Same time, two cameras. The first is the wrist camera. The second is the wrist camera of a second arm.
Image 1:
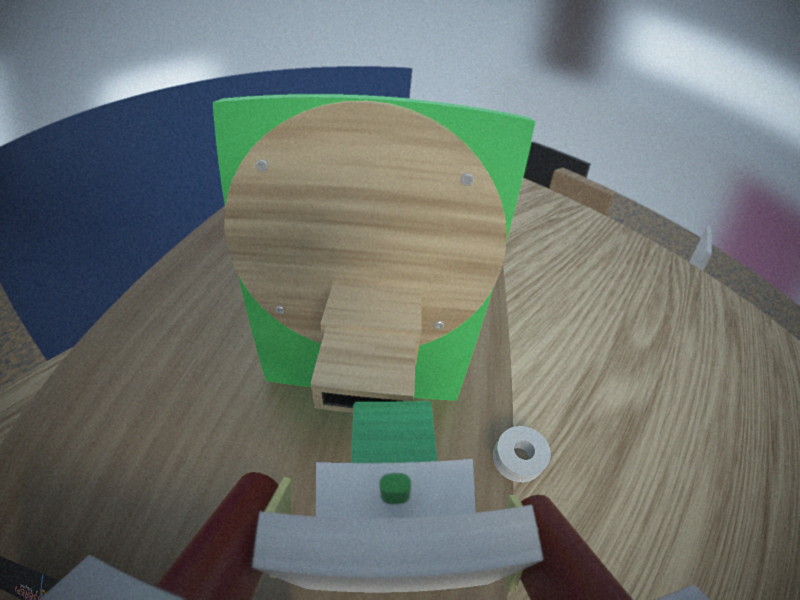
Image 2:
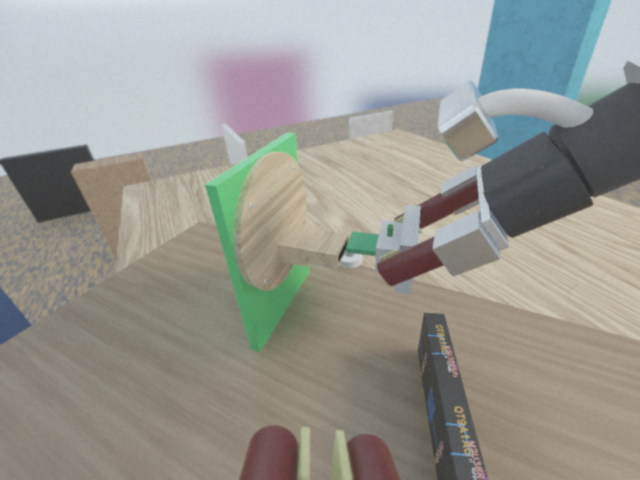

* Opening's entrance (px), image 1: (361, 402)
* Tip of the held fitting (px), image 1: (392, 406)
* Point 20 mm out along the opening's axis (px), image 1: (354, 454)
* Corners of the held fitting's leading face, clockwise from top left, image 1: (355, 402), (429, 400), (428, 409), (357, 410)
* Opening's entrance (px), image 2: (343, 250)
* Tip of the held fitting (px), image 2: (349, 241)
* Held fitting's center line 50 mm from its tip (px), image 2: (405, 248)
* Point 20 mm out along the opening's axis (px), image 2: (365, 254)
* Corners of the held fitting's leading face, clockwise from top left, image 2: (351, 231), (351, 236), (346, 252), (346, 247)
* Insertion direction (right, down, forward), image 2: [-0.93, -0.15, 0.33]
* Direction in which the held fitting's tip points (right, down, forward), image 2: [-0.96, -0.11, 0.26]
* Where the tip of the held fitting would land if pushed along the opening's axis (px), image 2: (346, 241)
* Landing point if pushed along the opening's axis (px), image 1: (393, 399)
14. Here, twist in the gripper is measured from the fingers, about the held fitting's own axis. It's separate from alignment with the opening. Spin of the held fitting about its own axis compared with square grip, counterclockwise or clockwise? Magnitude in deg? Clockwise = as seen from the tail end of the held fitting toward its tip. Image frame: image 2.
Counterclockwise, 5.9°
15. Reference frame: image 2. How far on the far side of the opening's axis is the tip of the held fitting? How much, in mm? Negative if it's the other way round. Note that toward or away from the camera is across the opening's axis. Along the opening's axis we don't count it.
6.4
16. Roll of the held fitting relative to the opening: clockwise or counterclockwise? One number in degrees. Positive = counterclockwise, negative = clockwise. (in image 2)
4.2
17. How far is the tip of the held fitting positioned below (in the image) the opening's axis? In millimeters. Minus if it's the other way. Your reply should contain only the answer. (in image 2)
-9.1
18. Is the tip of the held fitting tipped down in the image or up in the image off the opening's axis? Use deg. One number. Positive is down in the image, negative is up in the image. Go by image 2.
2.2
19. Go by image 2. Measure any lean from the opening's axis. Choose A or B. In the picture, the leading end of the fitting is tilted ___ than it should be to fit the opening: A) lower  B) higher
A
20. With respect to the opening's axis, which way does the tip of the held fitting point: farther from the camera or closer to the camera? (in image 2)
Closer
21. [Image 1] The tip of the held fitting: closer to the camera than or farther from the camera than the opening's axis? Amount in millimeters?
Closer, 3.9 mm
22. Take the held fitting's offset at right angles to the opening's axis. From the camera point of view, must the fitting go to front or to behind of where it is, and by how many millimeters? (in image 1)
To behind, 3.9 mm
